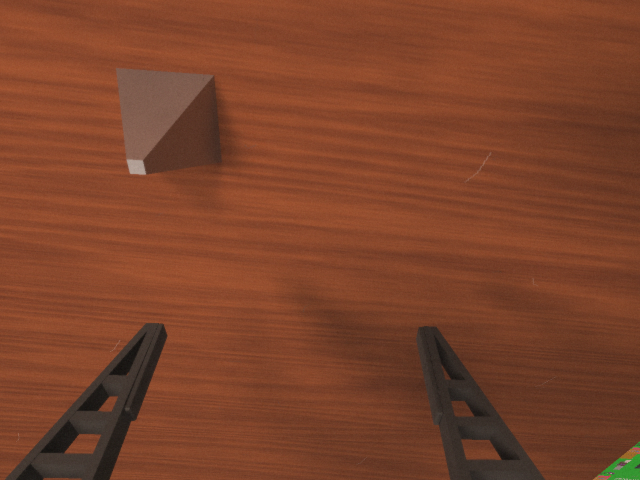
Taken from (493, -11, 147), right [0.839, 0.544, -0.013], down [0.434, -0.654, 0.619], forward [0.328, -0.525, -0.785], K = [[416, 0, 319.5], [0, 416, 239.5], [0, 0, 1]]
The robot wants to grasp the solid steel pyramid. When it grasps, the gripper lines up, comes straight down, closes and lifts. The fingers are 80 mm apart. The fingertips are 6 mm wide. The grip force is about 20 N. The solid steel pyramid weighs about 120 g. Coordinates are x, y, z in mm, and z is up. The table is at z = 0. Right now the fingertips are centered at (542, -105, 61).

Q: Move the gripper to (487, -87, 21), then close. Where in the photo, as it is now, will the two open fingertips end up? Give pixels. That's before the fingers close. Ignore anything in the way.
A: (61, 142) and (305, 144)

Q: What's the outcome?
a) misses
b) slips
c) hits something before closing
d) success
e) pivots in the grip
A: d

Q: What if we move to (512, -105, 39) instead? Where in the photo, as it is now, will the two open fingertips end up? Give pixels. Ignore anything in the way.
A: (100, 244) and (337, 247)

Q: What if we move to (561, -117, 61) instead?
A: (208, 368) and (437, 371)

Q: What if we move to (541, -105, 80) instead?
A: (142, 381) and (426, 385)

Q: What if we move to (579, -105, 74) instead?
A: (264, 403) and (512, 406)

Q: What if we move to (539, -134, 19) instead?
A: (166, 286) and (351, 288)

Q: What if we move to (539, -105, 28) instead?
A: (184, 257) and (395, 259)

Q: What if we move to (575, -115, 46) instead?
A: (251, 345) and (459, 348)
